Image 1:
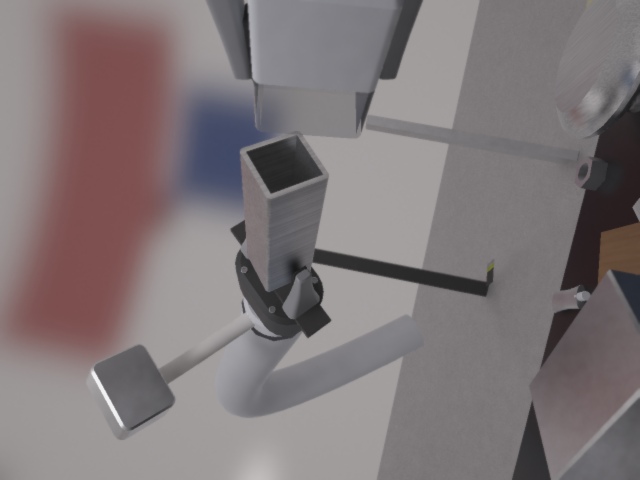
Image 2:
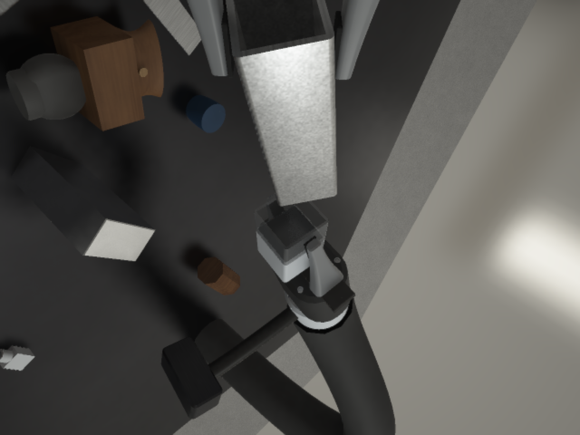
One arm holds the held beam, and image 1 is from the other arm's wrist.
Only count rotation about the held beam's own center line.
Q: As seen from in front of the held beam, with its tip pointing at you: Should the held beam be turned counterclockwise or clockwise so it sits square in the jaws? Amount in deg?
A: 9 degrees counterclockwise
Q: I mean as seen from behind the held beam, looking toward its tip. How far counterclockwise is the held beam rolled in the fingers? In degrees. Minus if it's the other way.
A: 9
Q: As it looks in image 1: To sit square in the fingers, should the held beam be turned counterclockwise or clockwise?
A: Counterclockwise
